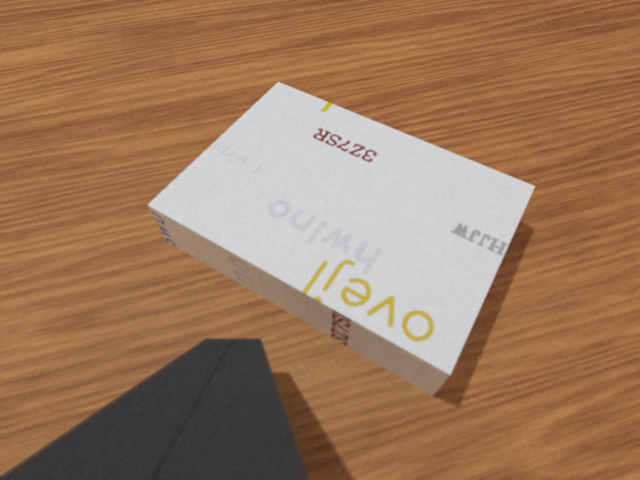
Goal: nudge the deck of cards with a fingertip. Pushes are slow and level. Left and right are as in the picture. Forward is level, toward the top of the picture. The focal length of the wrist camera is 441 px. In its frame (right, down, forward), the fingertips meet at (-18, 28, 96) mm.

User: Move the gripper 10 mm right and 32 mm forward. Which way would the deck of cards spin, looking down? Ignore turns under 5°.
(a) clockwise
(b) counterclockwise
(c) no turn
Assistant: a

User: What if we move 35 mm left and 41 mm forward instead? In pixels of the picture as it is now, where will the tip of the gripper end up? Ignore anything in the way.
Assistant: (124, 216)
